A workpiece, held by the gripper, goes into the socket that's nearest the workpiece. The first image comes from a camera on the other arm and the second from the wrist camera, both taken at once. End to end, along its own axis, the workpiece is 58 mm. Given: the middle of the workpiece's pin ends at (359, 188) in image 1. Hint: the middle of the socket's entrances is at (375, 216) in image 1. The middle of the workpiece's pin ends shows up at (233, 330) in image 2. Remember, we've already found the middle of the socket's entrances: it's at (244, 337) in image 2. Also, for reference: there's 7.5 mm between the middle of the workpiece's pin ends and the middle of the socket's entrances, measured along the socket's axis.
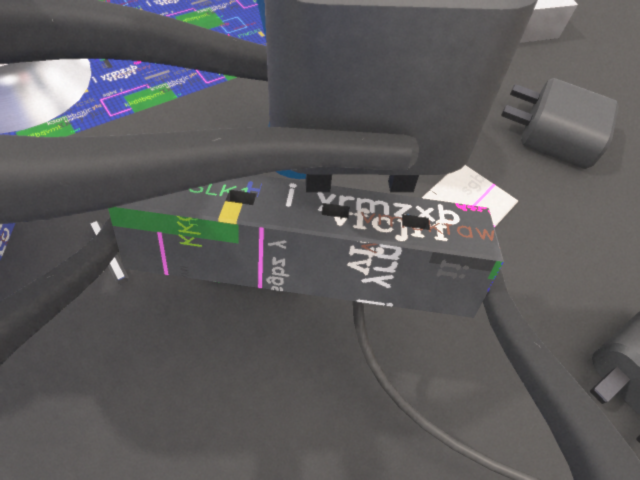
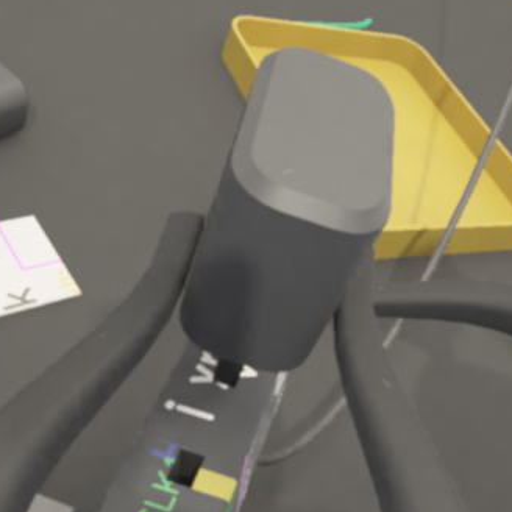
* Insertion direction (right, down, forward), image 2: [-0.13, 0.73, 0.67]
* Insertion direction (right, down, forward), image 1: [-0.10, 0.73, 0.68]
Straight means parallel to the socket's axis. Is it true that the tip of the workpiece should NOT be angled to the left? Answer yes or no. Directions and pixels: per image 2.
yes
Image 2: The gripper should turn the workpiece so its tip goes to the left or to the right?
So the tip goes to the right.
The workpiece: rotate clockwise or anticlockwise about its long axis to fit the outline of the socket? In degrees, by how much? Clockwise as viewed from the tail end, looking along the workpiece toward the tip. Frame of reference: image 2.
9° clockwise
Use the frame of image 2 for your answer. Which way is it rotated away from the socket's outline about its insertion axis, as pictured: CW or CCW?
CCW
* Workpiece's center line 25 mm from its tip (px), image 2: (266, 254)
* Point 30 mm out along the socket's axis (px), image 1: (399, 116)
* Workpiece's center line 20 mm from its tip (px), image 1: (370, 129)
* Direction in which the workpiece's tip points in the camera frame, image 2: [-0.31, 0.64, 0.70]
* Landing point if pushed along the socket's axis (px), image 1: (354, 210)
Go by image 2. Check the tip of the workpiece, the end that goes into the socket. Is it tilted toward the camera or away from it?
Away from it
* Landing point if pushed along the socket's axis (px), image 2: (230, 353)
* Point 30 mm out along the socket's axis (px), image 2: (257, 238)
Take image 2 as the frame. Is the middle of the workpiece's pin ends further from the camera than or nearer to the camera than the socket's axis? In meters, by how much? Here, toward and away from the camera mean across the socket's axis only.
0.0053 m nearer
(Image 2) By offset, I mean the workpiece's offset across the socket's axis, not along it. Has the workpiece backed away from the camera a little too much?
No
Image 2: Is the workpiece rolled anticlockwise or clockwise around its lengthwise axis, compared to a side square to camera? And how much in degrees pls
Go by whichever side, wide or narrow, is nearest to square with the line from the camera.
8° anticlockwise
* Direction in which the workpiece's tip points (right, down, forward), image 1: [-0.06, 0.58, 0.81]
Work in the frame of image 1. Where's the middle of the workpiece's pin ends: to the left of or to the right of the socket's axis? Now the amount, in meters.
0.0059 m left
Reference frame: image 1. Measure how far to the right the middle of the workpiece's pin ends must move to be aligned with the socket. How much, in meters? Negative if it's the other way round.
0.0059
